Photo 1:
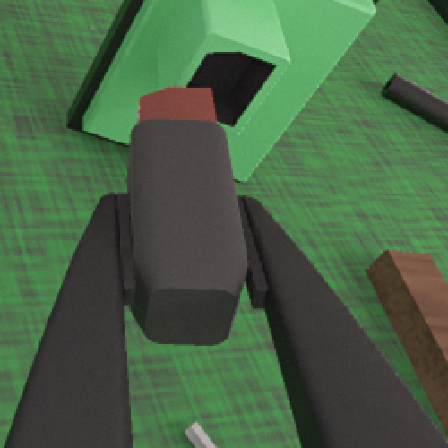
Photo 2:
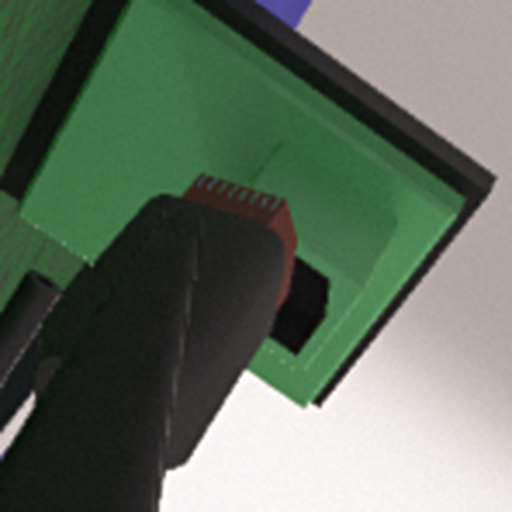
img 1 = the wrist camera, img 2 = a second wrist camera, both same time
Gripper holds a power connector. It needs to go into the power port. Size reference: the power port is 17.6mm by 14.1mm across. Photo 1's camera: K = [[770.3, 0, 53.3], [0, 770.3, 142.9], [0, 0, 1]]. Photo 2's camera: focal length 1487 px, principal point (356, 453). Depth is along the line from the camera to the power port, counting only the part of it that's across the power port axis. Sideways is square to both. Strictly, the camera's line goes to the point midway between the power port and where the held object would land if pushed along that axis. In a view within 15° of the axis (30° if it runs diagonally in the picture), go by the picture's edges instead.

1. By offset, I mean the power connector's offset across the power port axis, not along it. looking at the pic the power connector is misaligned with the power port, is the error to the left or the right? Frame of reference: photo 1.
to the left

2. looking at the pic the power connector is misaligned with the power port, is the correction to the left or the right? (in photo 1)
to the right

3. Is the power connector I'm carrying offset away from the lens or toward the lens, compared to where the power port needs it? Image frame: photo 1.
It's offset away from the lens.

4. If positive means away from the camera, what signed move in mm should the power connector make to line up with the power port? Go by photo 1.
-2.7 mm

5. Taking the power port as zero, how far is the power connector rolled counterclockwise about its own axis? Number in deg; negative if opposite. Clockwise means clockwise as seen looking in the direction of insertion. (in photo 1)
21

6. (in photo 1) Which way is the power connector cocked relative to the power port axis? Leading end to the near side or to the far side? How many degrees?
0 degrees

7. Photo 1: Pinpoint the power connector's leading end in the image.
(171, 120)

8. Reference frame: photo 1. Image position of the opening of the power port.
(223, 86)

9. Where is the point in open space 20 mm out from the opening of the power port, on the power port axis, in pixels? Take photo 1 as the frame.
(235, 153)

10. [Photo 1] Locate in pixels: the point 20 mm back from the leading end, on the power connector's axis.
(177, 190)

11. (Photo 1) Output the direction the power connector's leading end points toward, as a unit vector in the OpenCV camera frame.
[0.06, -0.67, 0.74]

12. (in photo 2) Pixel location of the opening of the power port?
(270, 288)

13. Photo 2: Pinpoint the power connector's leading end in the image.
(236, 230)

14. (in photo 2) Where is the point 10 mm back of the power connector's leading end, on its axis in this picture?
(212, 263)

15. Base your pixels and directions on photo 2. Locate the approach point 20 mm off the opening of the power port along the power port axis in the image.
(224, 358)

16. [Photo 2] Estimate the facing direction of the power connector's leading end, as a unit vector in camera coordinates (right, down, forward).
[0.25, -0.55, 0.80]

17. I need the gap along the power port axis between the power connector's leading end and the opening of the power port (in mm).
5.2 mm

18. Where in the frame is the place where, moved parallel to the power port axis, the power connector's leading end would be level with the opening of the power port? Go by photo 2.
(248, 214)

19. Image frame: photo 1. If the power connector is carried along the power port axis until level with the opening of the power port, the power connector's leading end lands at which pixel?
(170, 104)

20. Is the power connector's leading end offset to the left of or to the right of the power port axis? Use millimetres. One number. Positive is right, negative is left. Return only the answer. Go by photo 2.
-8.3

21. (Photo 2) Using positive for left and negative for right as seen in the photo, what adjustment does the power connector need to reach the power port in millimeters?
-8.3 mm
